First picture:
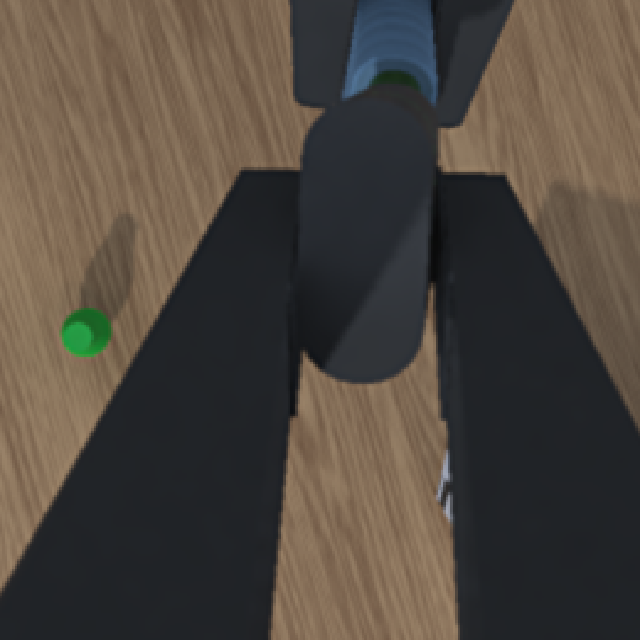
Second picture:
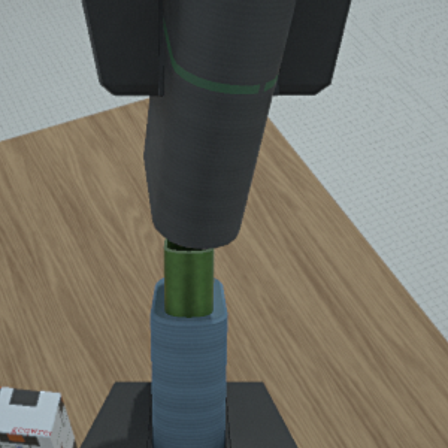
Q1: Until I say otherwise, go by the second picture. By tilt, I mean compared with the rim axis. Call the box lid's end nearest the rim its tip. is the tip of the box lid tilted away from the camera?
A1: yes

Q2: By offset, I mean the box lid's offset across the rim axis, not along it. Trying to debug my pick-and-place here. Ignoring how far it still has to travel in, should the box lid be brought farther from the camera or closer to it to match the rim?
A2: Farther

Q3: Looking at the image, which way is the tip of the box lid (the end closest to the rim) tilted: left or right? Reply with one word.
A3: left

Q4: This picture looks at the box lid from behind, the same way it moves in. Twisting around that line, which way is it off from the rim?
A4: Counterclockwise.

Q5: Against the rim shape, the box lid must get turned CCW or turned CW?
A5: CW
